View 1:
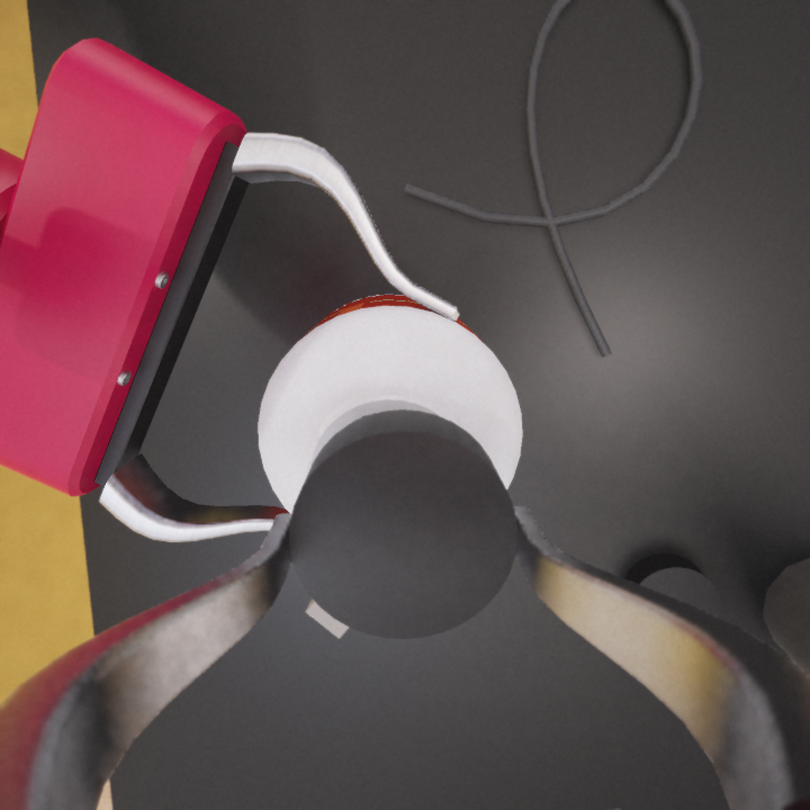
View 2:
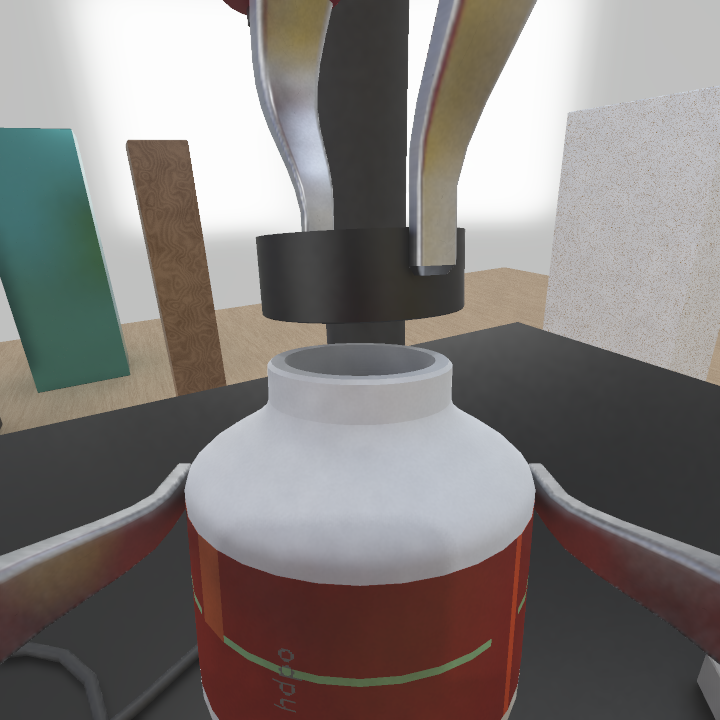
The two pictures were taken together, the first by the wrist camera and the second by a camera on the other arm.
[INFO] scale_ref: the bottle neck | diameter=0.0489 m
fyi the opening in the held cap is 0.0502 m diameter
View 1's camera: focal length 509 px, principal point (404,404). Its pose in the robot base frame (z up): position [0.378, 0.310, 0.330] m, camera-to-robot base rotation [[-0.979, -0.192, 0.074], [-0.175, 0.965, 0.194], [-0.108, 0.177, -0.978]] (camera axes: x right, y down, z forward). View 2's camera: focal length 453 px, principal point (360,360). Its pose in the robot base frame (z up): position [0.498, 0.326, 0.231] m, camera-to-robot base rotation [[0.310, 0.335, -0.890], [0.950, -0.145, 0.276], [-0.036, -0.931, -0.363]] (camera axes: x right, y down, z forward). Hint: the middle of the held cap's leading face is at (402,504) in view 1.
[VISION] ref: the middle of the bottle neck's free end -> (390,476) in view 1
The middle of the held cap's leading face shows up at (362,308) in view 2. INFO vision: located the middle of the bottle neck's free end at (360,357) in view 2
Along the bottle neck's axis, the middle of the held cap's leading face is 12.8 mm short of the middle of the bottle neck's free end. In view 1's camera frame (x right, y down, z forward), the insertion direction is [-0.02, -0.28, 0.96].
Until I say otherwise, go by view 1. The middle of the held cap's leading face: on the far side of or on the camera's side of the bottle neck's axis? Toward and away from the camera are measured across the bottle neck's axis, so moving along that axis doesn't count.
Far side

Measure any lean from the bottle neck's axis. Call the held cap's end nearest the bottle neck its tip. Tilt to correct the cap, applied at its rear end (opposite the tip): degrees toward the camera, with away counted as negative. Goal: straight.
-3°

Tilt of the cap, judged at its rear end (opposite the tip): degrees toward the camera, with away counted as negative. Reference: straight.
3°
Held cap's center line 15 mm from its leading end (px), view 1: (403,531)
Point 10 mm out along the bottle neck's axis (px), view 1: (389,491)
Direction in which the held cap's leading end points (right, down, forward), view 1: [-0.02, -0.24, 0.97]
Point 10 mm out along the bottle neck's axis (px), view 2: (360,320)
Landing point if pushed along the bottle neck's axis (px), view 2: (362,354)
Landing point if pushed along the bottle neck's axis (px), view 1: (402,484)

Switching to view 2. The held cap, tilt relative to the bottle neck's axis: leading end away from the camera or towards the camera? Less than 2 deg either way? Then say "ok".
ok

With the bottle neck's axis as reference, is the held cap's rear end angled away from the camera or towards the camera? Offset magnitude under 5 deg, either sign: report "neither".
neither
